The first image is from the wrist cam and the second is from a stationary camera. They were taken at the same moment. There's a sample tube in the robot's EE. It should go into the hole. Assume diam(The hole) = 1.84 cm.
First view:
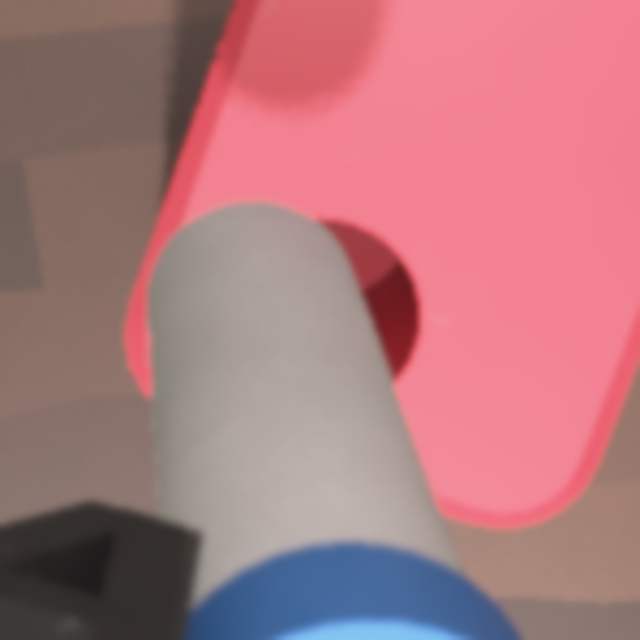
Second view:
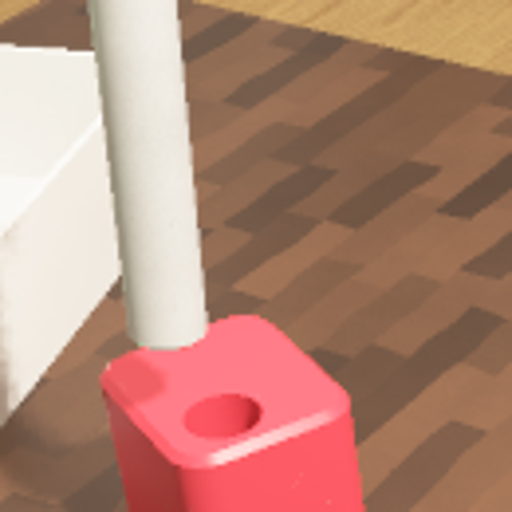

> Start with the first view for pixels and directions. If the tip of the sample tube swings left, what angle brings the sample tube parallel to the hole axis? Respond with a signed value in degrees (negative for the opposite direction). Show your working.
Tip at (250, 300)
50 mm back along its center line: (290, 485)
If it were straight, that would be at (223, 477)
The difference has a component of 67.1 px right
At about 15.23 px/mm, that's 67.1 / 15.23 = 4.4 mm
Its back end leans asin(4.4 / 50) = 5° that way, so its tip points left
Answer: -5
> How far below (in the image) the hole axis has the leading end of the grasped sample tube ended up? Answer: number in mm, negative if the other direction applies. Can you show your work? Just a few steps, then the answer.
Tip at (250, 300), hole at (320, 317)
Gap along the axis ≈ 22.6 mm
Pushed straight in, it lands at (260, 242)
Its miss has a component of 74.8 px up in the image
Scale that way ≈ 10.76 px/mm
Offset = 74.8 / 10.76 = 7.0 mm
Answer: -7.0
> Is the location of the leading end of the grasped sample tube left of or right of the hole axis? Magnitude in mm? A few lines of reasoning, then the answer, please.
Tip at (250, 300), hole at (320, 317)
Gap along the axis ≈ 22.6 mm
Pushed straight in, it lands at (260, 242)
Its miss has a component of 60.2 px left
Scale that way ≈ 11.03 px/mm
Offset = 60.2 / 11.03 = 5.5 mm
Answer: left, 5.5 mm
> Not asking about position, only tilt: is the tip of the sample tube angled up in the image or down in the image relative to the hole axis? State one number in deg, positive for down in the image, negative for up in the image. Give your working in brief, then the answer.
Tip at (250, 300)
50 mm back along its center line: (290, 485)
If it were straight, that would be at (223, 477)
The difference has a component of 9.1 px down in the image
At about 14.65 px/mm, that's 9.1 / 14.65 = 0.6 mm
Its back end leans asin(0.6 / 50) = 1° that way, so its tip points up in the image
Answer: -1
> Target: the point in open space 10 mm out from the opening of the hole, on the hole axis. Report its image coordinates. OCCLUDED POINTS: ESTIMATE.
(319, 344)
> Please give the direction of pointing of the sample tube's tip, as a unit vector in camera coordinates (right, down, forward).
[-0.09, -0.20, 0.98]
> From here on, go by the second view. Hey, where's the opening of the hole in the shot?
(223, 416)
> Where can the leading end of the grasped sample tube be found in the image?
(168, 334)
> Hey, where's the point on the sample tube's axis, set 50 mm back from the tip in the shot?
(145, 121)
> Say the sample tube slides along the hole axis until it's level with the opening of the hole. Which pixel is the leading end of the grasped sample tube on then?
(184, 418)
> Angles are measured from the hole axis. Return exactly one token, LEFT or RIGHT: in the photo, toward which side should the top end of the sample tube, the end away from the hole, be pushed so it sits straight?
LEFT
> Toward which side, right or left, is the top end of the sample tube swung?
right
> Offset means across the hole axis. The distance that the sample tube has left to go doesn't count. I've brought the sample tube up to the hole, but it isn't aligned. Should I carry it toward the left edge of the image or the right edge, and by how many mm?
The right edge, 8.6 mm
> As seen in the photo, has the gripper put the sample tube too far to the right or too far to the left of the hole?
It has put it too far to the left.
